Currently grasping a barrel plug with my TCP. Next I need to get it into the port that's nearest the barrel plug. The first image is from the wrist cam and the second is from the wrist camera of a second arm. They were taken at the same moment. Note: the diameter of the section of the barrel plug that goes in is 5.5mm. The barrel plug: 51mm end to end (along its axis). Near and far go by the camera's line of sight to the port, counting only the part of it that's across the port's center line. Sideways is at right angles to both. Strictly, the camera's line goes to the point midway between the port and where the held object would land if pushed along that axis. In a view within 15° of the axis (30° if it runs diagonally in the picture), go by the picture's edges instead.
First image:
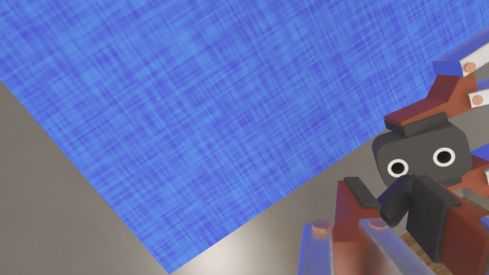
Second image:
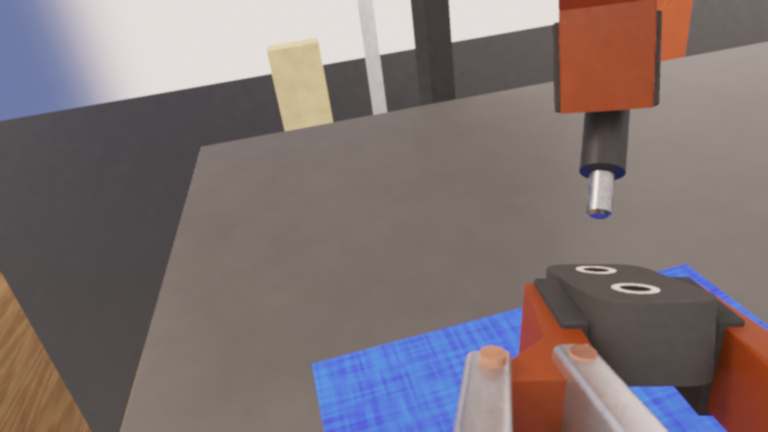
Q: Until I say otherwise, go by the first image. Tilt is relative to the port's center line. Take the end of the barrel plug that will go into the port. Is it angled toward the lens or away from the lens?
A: Away from the lens
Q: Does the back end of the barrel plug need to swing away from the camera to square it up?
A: Yes
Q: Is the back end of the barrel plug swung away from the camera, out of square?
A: No
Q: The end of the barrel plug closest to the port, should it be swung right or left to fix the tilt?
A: It should be swung left.
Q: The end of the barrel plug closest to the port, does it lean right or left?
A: It leans right.
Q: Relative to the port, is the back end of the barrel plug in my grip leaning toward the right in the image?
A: No
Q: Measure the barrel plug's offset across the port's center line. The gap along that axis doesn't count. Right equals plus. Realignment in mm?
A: -3 mm
